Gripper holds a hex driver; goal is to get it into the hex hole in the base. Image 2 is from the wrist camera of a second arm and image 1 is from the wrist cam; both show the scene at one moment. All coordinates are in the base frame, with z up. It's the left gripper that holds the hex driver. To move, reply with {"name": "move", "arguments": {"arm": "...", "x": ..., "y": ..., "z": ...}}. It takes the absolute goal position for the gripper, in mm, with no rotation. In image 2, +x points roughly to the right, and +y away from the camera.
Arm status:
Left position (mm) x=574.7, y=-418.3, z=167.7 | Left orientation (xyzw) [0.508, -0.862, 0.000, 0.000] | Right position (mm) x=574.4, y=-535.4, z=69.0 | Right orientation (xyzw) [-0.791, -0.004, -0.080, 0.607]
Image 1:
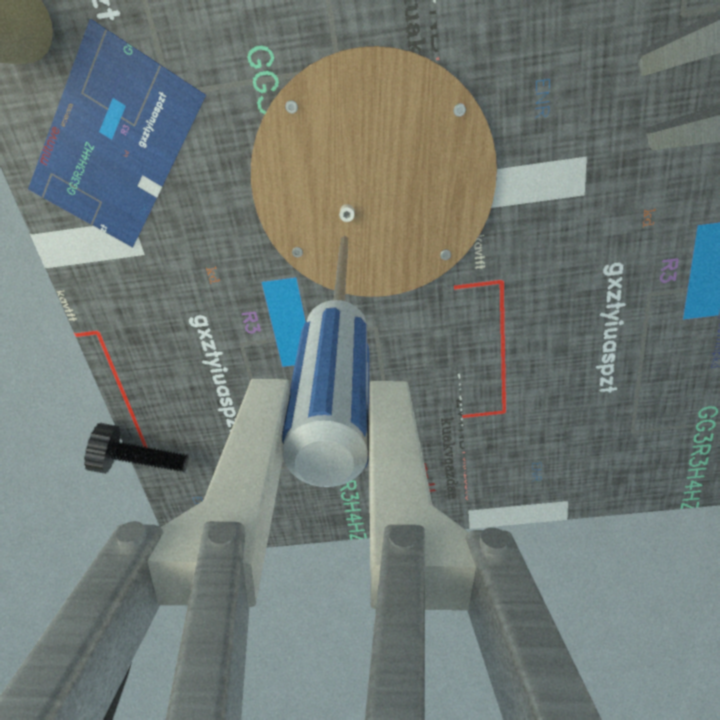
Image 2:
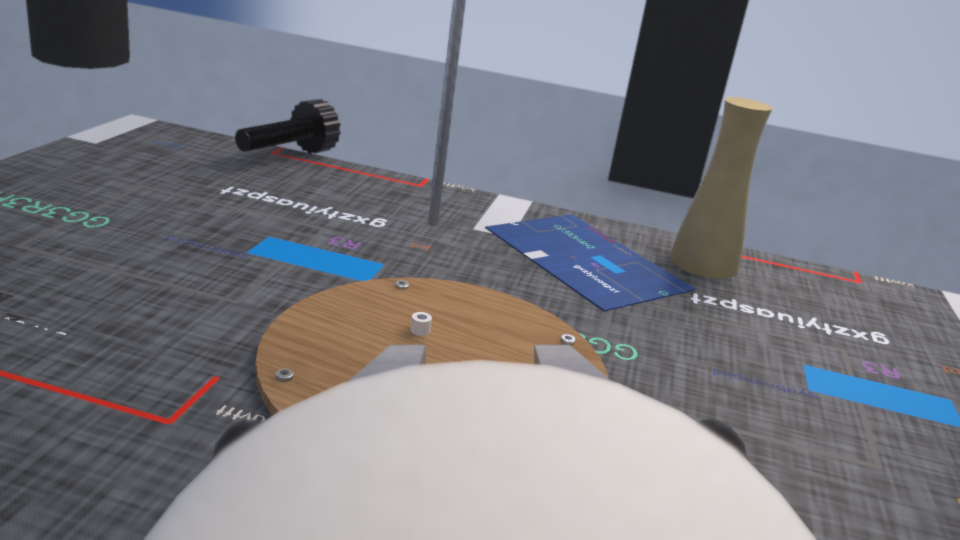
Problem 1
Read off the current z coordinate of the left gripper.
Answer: 167.7

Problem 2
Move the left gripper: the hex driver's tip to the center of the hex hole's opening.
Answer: {"name": "move", "arguments": {"arm": "left", "x": 574.7, "y": -418.3, "z": 132.5}}
